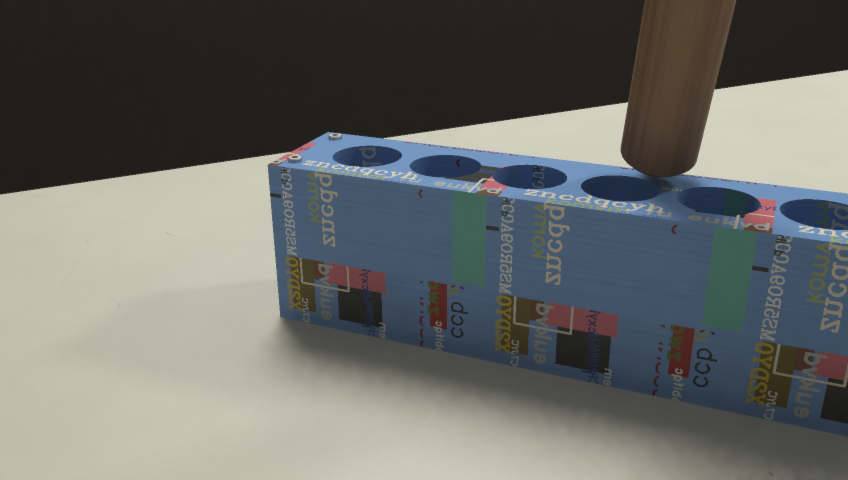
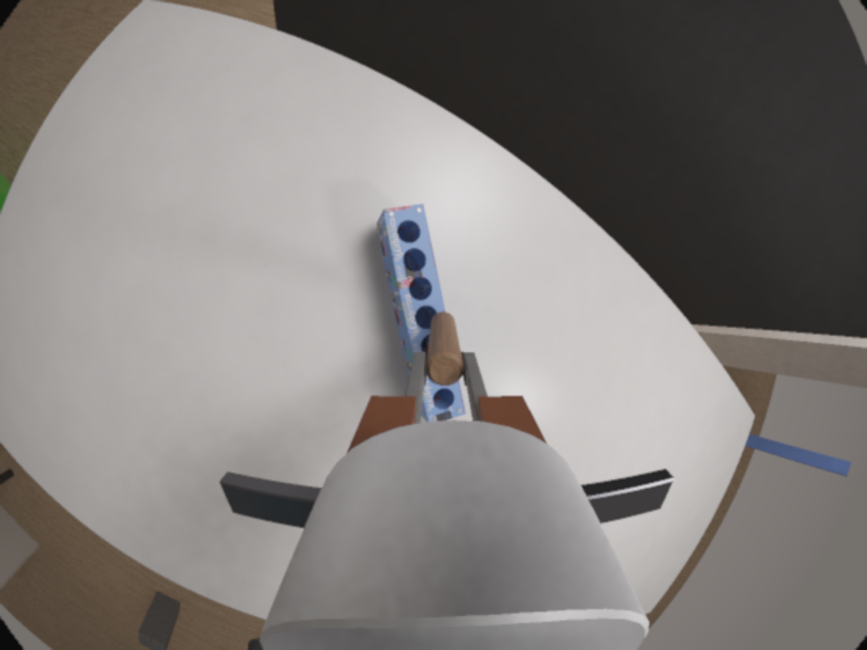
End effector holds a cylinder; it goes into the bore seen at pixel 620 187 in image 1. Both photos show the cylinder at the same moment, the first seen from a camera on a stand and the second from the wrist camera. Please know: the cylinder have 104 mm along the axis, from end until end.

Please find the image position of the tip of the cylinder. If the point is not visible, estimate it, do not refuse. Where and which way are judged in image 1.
(657, 158)
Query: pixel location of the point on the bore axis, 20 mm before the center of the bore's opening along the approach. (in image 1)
(626, 111)
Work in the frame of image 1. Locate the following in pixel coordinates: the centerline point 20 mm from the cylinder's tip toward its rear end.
(670, 94)
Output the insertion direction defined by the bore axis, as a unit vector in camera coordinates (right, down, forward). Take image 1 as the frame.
[0.01, 0.92, 0.40]
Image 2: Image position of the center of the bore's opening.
(426, 317)
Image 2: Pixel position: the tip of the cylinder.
(443, 322)
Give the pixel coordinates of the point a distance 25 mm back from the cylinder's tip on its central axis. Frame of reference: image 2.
(443, 330)
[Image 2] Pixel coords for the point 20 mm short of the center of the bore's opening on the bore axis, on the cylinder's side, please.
(433, 318)
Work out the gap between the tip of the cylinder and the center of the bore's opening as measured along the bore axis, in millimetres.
5.2
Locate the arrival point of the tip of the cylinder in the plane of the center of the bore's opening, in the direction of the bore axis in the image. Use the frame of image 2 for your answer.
(441, 322)
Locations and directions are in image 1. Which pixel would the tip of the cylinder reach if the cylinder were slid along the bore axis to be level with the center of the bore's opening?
(655, 177)
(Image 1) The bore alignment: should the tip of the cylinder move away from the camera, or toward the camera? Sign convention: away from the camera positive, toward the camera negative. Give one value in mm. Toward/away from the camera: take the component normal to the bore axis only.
-10.4
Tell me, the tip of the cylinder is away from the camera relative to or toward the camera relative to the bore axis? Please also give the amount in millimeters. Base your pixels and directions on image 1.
10.4 mm away
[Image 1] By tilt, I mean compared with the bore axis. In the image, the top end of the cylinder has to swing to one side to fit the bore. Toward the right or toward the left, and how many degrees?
Toward the left, 4°
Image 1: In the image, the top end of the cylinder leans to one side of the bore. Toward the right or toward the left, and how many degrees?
Toward the right, 4°
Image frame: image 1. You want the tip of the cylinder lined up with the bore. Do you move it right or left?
left
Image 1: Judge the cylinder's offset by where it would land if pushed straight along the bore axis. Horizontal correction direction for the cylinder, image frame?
left
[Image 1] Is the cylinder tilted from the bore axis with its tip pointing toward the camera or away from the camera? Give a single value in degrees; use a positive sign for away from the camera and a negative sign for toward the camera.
20
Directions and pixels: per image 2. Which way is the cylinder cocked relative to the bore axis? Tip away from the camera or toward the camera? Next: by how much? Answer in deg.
16° away
